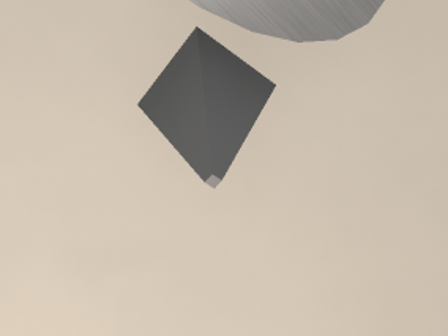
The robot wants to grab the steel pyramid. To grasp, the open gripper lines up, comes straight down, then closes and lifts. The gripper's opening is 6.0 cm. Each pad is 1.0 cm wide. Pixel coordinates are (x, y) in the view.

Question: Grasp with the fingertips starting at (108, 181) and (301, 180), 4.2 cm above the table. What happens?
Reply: It slips out as the fingers close.
